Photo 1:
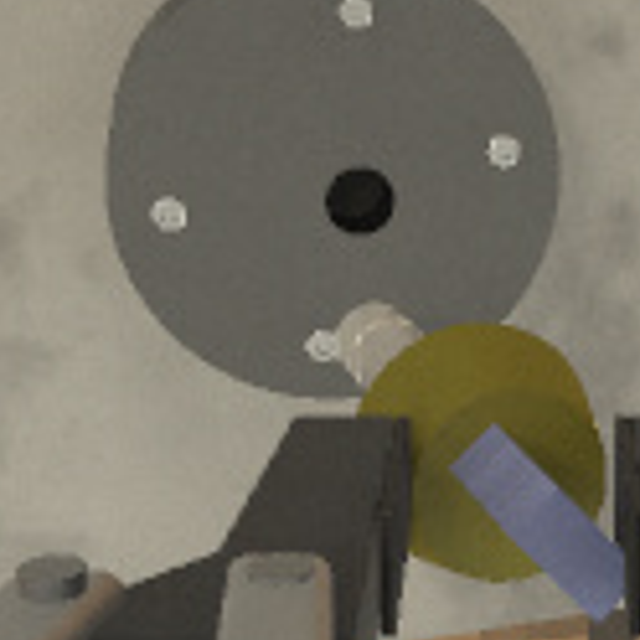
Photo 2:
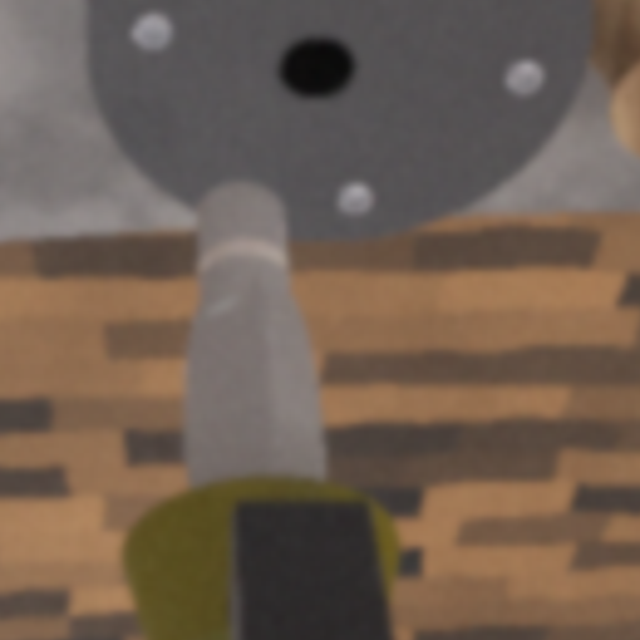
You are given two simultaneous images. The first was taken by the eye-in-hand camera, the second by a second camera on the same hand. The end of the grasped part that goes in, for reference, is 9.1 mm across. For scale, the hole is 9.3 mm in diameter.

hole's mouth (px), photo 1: [360, 201]
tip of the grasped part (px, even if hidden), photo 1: [372, 339]
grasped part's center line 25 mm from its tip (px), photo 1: [427, 397]
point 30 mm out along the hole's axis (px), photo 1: [389, 247]
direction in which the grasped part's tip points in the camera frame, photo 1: [-0.33, -0.22, 0.92]
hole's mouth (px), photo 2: [317, 68]
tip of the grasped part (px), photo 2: [239, 211]
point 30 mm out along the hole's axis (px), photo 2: [341, 227]
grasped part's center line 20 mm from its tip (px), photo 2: [248, 361]
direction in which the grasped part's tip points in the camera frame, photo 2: [-0.04, -0.85, 0.52]
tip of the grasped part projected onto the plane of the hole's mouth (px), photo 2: [225, 50]
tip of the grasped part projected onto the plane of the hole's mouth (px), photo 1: [344, 281]

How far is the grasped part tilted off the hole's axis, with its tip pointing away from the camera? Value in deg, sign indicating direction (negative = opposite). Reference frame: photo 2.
-6.4

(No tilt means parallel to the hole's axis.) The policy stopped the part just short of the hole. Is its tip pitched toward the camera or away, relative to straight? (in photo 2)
Its tip is pitched toward the camera.

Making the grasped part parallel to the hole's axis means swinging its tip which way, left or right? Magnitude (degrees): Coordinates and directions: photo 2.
1.0° left

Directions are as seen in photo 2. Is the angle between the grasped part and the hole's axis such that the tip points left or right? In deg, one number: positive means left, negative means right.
-1.0

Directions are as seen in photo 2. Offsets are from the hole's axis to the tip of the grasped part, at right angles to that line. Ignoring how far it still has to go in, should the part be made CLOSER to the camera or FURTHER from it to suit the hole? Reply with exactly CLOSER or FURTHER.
FURTHER

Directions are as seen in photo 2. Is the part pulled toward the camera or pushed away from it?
pulled
